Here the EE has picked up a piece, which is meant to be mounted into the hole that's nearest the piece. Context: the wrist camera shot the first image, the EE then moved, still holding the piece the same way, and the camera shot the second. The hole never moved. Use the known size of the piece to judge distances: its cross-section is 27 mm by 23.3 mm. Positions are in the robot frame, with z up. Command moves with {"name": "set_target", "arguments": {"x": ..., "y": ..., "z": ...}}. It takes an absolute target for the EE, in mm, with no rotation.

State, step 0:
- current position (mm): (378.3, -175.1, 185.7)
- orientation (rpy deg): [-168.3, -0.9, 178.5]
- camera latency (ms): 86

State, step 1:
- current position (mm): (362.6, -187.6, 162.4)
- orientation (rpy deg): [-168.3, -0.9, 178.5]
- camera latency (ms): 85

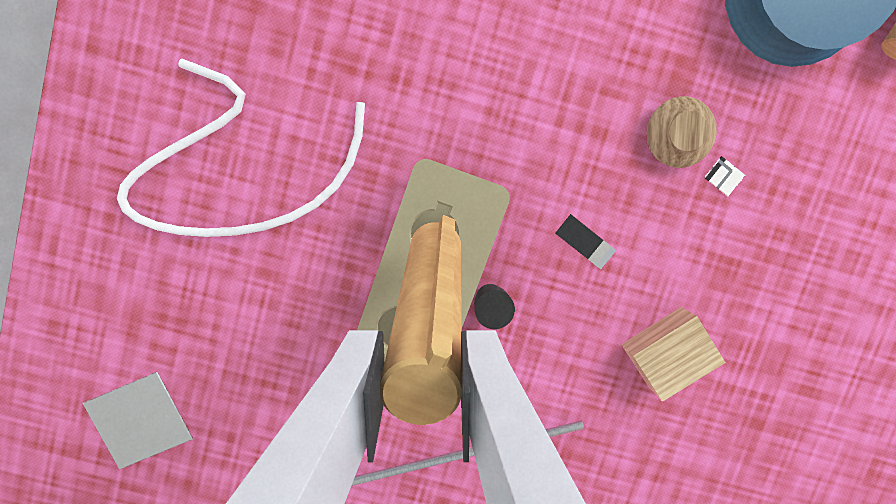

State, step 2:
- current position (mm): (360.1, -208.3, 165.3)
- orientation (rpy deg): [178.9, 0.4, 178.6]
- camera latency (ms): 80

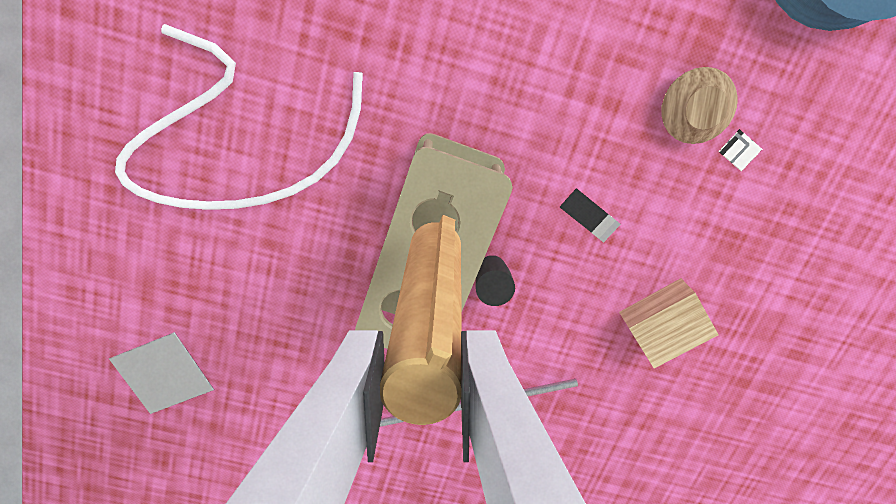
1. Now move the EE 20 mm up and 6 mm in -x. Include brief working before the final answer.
Now at (360.1, -208.3, 165.3)
Move by (-6.0, 0.0, 20.0)
x: 360.1 - 6.0 = 354.1
y: -208.3 + 0.0 = -208.3
z: 165.3 + 20.0 = 185.3
=> {"name": "set_target", "arguments": {"x": 354.1, "y": -208.3, "z": 185.3}}
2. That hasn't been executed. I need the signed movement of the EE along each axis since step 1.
(-2.5, -20.7, 2.9)
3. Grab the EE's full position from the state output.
(360.1, -208.3, 165.3)
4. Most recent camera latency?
80 ms
